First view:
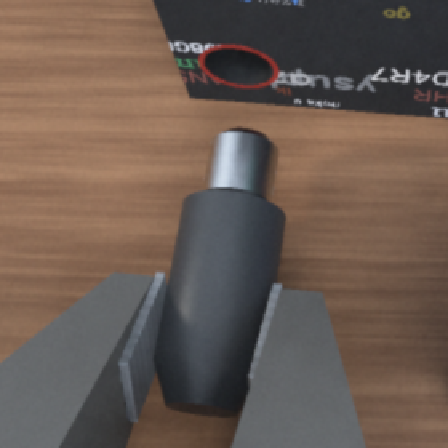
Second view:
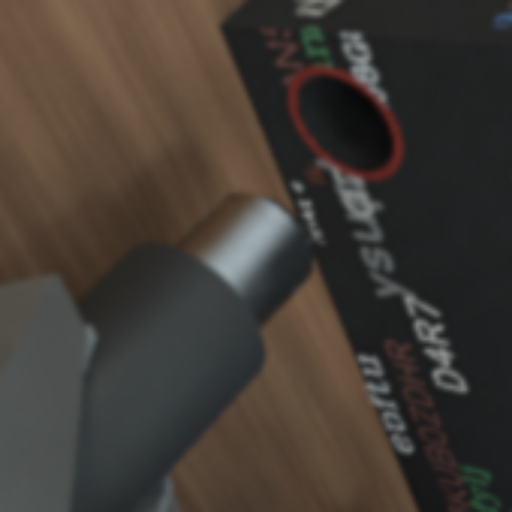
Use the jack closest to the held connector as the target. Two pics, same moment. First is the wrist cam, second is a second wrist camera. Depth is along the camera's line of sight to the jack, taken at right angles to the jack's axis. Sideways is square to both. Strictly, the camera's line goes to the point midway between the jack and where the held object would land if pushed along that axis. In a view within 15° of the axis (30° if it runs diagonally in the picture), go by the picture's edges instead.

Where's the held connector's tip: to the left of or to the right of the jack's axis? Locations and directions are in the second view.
Right
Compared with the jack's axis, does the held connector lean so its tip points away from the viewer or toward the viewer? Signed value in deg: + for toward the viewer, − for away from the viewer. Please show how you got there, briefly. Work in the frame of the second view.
If it were straight, the held connector would be seen about 57° from end-on
It's seen about 57° from end-on
Its tail end leans 57 - 57 = 0°
So: 0
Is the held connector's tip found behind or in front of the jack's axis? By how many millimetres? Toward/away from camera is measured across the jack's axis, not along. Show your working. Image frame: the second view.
The second view: tip at (276, 228), jack at (344, 124)
The first view: tip at (246, 138), jack at (238, 67)
Let g be the gap along the axis, d the offset away from the second view's camera, and s the offset to the right in the second view
s ≈ 2.5 mm
In the second view it looks 12.7 mm out along the axis: 0.8 g + 0.6 d - 0.01 s = 12.7
In the first view it looks 3.4 mm across the axis (right is positive): 0.77 d + 0.64 s = 3.4
Solving: g = 14.2 mm, d = 2.3 mm
So: Behind, 2.3 mm
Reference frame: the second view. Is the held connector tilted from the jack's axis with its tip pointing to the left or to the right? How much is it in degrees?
0°
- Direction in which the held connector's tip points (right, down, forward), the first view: [0.10, -0.93, 0.35]
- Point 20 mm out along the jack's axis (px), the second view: (233, 237)
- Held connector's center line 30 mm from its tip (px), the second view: (89, 419)
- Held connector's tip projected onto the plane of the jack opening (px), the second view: (352, 149)
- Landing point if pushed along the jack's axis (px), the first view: (257, 69)
